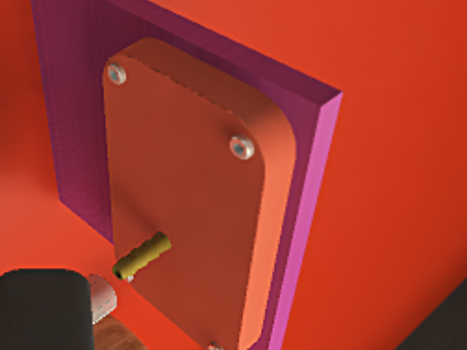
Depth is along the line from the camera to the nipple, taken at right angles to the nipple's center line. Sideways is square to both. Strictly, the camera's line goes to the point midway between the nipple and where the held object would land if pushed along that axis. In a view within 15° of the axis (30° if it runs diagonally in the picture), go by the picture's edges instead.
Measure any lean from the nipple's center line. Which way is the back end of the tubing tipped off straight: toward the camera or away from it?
The back end is tipped toward the camera.
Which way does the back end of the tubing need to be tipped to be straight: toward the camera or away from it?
The back end needs to be tipped away from the camera.
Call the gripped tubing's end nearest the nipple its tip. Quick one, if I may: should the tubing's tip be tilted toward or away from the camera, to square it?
Toward
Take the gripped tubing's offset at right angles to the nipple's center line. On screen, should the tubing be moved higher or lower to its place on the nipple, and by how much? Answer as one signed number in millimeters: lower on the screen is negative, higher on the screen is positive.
+1.3 mm
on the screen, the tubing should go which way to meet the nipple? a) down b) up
b
